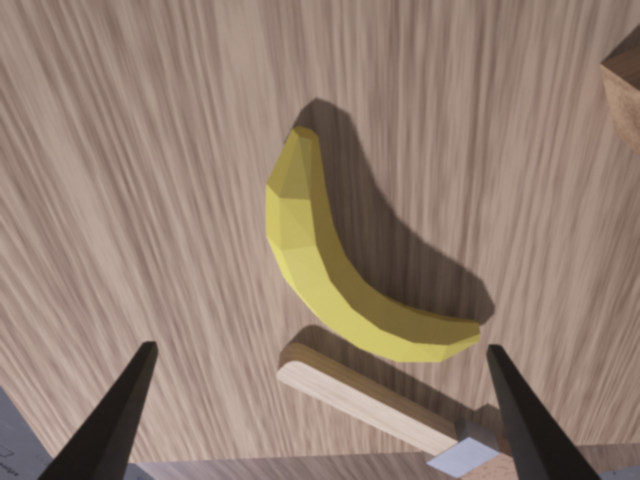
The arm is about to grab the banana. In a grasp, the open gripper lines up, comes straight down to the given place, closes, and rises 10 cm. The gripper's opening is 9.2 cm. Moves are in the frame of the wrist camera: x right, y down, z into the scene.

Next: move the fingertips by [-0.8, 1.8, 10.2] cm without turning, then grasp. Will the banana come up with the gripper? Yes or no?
No

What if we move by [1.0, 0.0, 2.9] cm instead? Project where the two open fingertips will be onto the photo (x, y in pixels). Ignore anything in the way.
[214, 327] and [487, 330]

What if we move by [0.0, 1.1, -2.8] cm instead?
[118, 418] and [527, 422]

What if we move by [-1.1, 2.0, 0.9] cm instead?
[129, 405] and [438, 408]

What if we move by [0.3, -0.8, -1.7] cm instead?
[145, 326] and [520, 330]

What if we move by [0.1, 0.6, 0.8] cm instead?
[170, 362] and [483, 365]
